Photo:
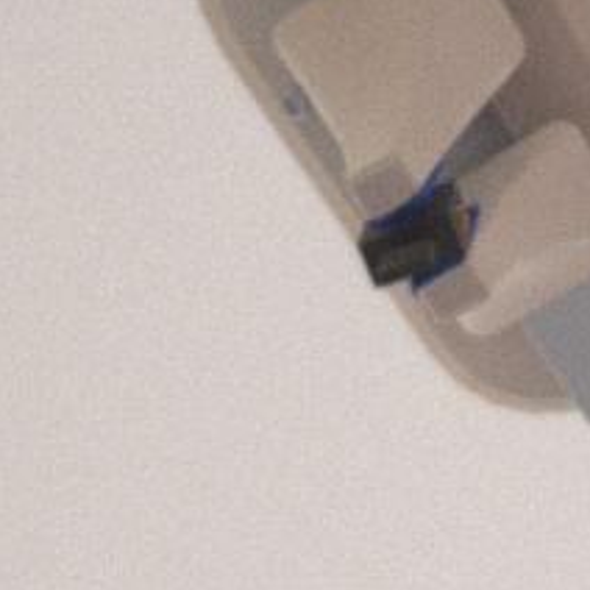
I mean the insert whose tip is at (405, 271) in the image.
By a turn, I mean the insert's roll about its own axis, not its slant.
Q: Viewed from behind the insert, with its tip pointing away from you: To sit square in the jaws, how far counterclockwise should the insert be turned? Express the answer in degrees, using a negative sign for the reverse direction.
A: -11
